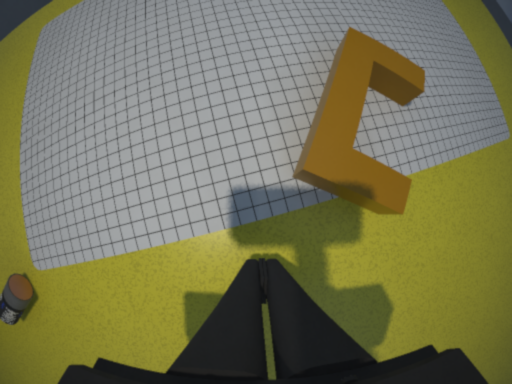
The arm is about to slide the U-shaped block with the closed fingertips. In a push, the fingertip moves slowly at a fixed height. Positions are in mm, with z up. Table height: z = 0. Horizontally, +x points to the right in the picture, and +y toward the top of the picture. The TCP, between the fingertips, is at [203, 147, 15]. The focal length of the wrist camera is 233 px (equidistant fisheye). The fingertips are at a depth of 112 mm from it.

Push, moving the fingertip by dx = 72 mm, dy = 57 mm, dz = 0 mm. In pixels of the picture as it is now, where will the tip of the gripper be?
[385, 161]

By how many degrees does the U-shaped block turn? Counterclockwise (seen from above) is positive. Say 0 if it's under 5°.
23

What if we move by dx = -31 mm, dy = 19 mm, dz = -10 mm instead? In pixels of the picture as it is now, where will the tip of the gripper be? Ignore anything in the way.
[203, 230]

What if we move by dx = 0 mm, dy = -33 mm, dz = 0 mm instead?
[261, 327]
